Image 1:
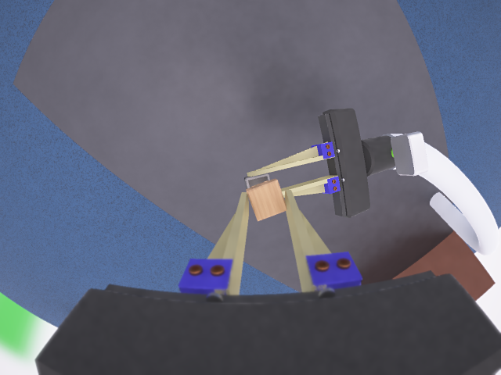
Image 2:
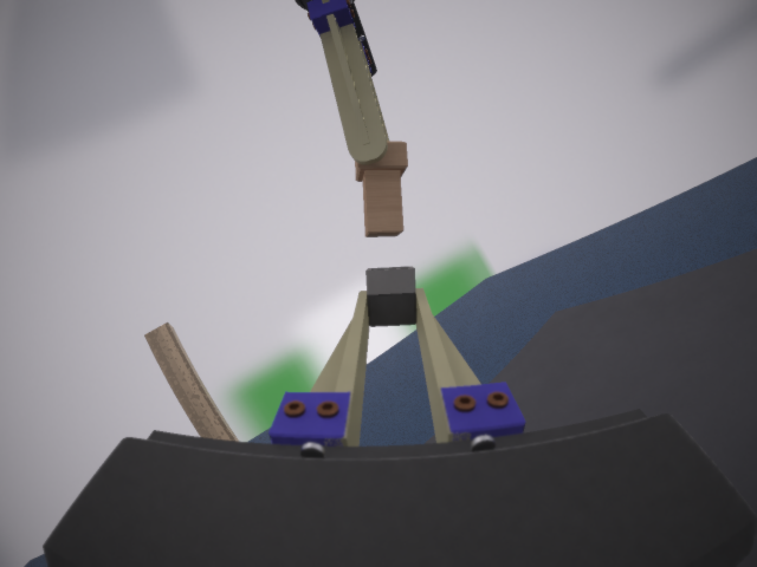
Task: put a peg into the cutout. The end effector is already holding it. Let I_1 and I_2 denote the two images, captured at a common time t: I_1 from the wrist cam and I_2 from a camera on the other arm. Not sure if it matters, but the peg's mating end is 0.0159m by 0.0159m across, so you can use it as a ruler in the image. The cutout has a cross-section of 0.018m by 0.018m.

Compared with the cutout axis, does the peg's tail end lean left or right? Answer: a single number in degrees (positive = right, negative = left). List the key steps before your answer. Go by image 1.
Tip at (262, 192)
30 mm back along its center line: (266, 198)
If it were straight, that would be at (269, 197)
The difference has a component of 3.3 px left
At about 1.36 px/mm, that's 3.3 / 1.36 = 2.4 mm
Its tail end leans asin(2.4 / 30) = 5° that way, so its tip points right
So: -5
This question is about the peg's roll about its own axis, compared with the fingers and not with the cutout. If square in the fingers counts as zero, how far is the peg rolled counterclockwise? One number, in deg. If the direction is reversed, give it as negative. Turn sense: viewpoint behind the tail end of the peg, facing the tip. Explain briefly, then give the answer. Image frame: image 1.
Across its tip, its midline runs from (254, 195) to (270, 189)
Square in the fingers, that would run from (254, 192) to (271, 191)
So it's rolled about 17° counterclockwise
So: 17
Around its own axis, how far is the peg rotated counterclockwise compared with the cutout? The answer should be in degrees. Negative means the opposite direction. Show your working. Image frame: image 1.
Across its tip, its midline runs from (254, 195) to (270, 189)
Matched to the cutout, that would run from (254, 193) to (271, 190)
So it's rolled about 8° counterclockwise
So: 8
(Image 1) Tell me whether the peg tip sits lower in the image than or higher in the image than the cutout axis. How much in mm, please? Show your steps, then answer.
Tip at (262, 192), cutout at (259, 187)
Gap along the axis ≈ 15.5 mm
Pushed straight in, it lands at (260, 189)
Its miss has a component of 2.3 px down in the image
Scale that way ≈ 1.08 px/mm
Offset = 2.3 / 1.08 = 2.1 mm
So: 2.1 mm lower
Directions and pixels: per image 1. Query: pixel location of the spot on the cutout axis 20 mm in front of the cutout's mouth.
(263, 190)
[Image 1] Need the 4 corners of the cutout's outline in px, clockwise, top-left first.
(248, 180), (267, 175), (271, 194), (252, 199)
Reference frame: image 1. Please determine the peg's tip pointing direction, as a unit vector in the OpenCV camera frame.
[-0.03, -0.12, 0.99]
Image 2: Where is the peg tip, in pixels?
(383, 234)
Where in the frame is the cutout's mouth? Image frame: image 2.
(390, 268)
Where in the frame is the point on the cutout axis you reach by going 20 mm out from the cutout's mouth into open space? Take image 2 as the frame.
(387, 224)
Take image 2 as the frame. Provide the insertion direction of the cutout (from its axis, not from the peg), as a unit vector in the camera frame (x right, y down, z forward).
[0.05, 0.99, 0.09]
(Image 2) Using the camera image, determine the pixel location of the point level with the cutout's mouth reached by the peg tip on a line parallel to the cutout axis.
(385, 268)
